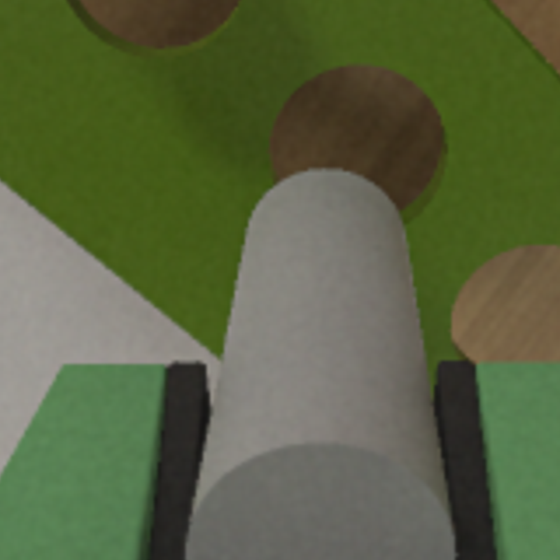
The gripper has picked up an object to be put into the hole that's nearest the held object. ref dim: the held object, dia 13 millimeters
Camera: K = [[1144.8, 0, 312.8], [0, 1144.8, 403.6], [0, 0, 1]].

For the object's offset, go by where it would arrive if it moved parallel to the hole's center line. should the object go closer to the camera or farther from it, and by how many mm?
closer to the camera, 4.9 mm

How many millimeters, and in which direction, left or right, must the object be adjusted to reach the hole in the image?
3.3 mm, right
